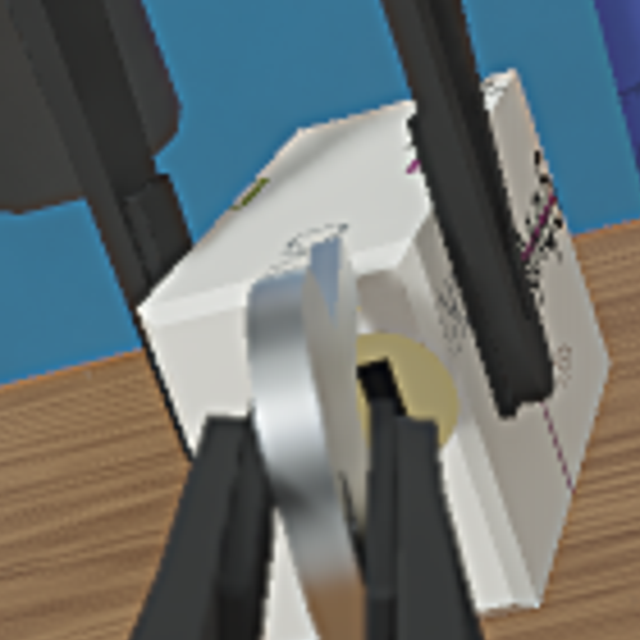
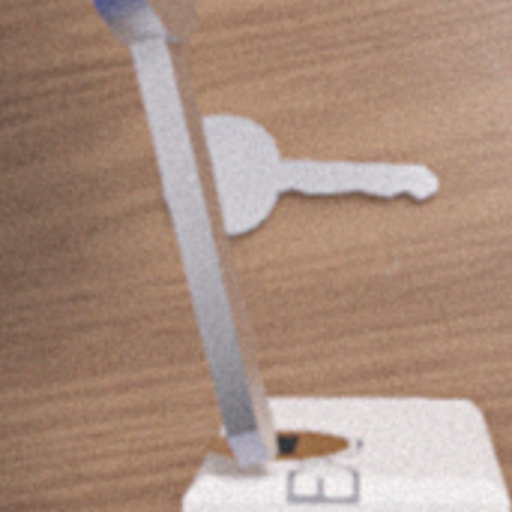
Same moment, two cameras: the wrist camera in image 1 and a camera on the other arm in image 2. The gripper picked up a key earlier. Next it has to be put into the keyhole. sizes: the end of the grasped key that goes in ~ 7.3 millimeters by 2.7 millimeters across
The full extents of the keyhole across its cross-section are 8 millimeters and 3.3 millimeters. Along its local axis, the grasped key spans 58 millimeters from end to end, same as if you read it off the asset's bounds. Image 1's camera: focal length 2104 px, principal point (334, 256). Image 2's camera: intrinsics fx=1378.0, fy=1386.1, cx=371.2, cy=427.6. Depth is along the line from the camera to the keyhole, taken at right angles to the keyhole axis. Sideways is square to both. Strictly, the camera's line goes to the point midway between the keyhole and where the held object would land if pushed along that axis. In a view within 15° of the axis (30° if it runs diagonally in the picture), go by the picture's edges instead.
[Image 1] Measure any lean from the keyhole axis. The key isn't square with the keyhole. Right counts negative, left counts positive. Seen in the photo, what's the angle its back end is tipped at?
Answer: -9°

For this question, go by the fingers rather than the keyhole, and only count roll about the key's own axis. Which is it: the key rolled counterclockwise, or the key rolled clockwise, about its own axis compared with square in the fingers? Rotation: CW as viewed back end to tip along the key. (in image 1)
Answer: counterclockwise

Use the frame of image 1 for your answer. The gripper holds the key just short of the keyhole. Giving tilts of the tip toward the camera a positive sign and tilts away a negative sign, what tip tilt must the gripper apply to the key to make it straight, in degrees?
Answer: +9°

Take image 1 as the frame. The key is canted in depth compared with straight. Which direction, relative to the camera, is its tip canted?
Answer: Away from the camera

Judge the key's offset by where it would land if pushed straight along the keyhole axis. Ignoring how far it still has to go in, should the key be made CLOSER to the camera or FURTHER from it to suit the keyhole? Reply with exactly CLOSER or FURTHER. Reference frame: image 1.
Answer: FURTHER

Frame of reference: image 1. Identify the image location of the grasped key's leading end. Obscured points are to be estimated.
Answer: (337, 270)

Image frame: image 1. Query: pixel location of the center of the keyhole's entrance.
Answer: (385, 402)

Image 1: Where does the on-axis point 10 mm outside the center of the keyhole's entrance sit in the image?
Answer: (360, 448)

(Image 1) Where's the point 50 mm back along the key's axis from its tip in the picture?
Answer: (321, 490)

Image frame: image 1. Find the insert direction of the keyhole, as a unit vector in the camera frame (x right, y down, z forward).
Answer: [0.23, -0.33, 0.92]

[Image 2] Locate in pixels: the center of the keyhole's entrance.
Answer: (279, 444)

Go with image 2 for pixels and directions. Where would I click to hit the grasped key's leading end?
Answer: (259, 459)

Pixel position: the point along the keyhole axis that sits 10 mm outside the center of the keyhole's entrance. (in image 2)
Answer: (278, 335)

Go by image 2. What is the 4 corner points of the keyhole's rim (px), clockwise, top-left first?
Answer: (264, 435), (300, 435), (294, 455), (256, 454)

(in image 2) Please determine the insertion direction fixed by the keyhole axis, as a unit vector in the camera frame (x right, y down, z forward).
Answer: [0.00, 0.98, 0.21]

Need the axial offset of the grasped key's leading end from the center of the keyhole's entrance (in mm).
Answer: 1.8 mm

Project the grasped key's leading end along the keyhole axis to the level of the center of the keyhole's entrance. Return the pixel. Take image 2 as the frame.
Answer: (259, 481)

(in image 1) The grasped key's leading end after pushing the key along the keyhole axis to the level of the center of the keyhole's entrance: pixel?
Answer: (342, 263)

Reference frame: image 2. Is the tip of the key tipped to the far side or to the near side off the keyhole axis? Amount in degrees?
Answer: near side, 1 degree

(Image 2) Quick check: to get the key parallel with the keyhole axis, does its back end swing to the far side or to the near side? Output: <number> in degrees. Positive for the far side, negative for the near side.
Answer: -1

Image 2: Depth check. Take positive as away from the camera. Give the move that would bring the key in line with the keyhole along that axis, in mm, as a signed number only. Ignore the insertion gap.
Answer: +13.2

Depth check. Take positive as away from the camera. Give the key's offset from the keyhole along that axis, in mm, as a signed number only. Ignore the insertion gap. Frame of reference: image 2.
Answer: -13.2

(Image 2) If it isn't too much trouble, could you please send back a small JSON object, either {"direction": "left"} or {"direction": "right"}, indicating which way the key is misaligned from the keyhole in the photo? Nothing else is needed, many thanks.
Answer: {"direction": "left"}

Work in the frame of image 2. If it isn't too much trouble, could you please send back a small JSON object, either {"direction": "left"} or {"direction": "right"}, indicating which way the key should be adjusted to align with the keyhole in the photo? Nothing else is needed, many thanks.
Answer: {"direction": "right"}
